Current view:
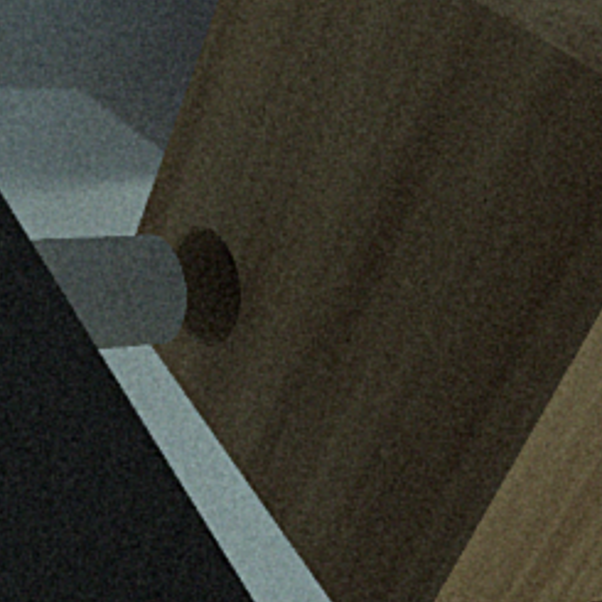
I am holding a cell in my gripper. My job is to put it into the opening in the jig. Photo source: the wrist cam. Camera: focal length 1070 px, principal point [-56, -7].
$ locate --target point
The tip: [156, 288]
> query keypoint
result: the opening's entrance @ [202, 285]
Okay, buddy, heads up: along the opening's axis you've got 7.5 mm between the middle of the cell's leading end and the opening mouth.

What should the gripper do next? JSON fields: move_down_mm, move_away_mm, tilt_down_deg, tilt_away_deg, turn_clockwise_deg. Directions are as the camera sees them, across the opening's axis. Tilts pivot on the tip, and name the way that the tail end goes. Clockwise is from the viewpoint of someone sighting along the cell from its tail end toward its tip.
{"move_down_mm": -0.1, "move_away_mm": -0.1, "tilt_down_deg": 0, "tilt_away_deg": 0, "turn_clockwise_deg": 0}
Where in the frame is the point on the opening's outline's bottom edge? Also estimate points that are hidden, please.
[209, 342]
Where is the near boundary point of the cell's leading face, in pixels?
[188, 286]
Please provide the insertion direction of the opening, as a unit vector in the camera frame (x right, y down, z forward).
[0.92, 0.06, 0.40]
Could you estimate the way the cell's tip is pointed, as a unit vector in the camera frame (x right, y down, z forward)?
[0.92, 0.06, 0.40]
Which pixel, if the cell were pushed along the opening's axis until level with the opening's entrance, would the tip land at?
[202, 286]
